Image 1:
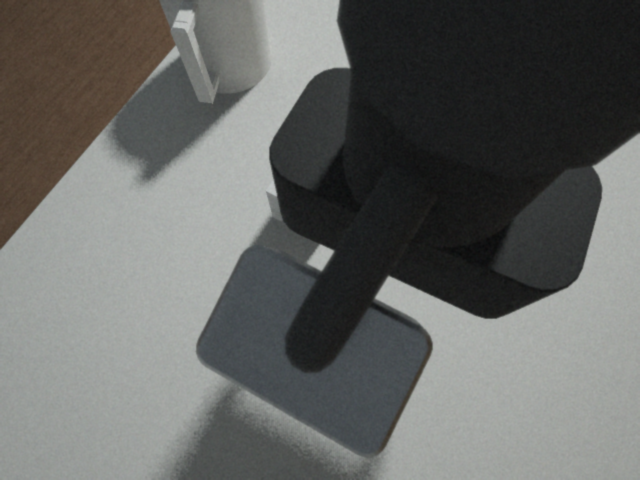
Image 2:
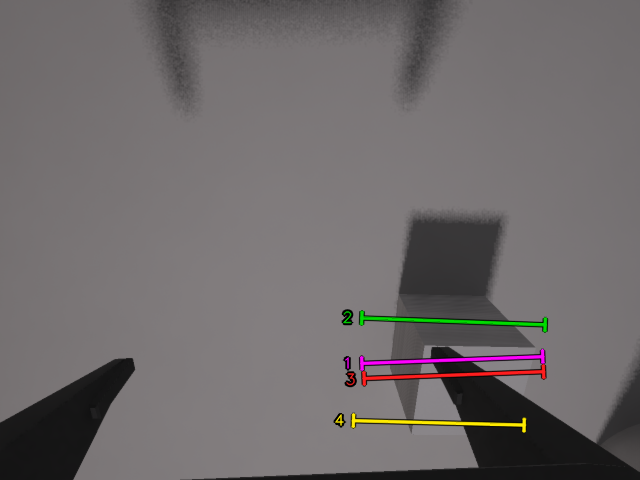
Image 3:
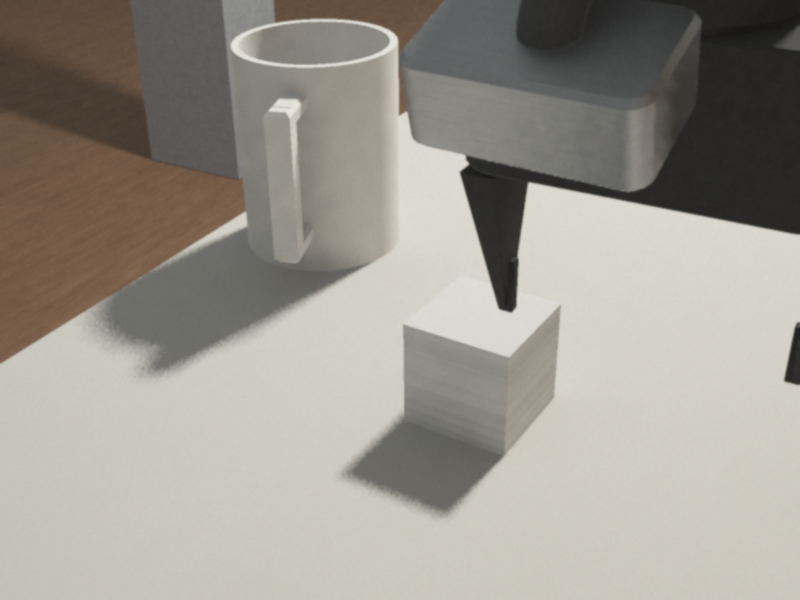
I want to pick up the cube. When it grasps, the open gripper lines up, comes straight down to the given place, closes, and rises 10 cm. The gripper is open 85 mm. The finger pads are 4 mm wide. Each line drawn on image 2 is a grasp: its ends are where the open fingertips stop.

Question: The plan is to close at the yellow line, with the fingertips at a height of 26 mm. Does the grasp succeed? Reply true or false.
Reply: false
